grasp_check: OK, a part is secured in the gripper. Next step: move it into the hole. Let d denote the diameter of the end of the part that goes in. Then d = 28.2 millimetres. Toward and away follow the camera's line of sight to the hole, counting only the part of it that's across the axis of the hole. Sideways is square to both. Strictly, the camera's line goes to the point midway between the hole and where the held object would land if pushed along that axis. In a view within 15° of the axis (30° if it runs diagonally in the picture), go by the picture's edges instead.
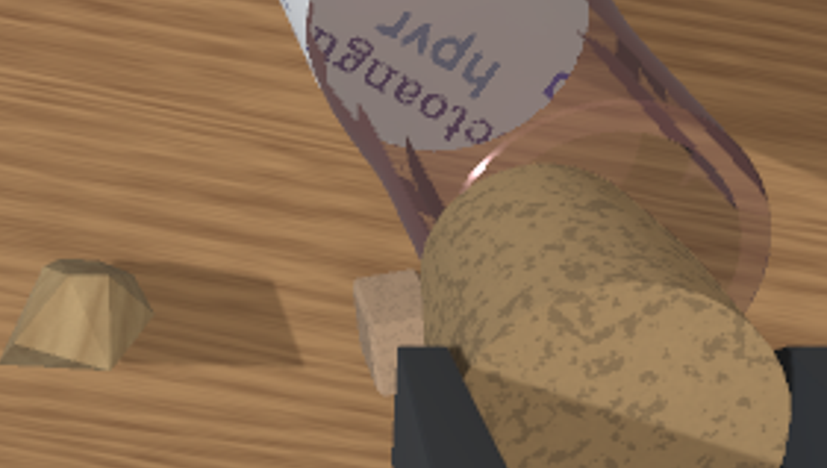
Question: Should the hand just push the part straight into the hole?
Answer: Not yet. Tilt the part's back end 3° to the right, pivoting on its leading end. Shift the part 6.7 mm to the right and 4.4 mm further from the camera. Then guide it straight in.
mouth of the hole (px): [606, 254]
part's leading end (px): [536, 267]
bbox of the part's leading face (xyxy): [420, 163, 652, 366]
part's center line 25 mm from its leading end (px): [610, 416]
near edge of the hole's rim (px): [542, 153]
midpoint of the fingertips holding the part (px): [604, 394]
